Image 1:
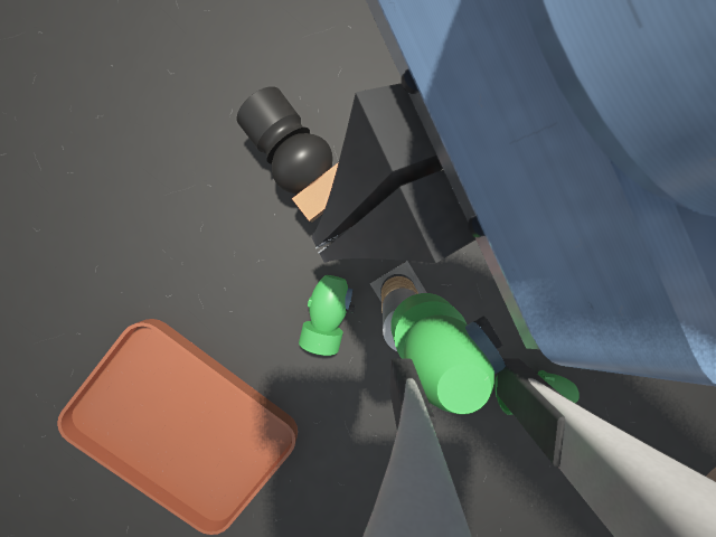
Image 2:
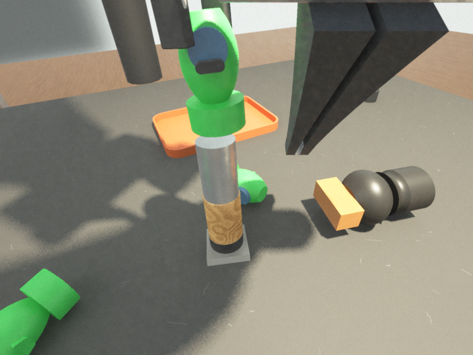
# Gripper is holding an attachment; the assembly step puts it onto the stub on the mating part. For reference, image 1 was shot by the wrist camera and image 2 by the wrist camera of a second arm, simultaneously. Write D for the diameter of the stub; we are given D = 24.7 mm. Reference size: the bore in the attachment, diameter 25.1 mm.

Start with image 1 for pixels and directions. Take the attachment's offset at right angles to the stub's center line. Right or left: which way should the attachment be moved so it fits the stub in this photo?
left
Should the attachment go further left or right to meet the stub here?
left
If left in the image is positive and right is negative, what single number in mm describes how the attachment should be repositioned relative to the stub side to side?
+7.9 mm
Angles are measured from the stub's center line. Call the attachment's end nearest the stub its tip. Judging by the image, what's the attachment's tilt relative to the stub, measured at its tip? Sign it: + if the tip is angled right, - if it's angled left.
-4°
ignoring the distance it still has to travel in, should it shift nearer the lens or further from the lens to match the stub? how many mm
further from the lens, 4.9 mm
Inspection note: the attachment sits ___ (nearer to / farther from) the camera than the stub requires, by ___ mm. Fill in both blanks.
Nearer to, 4.9 mm
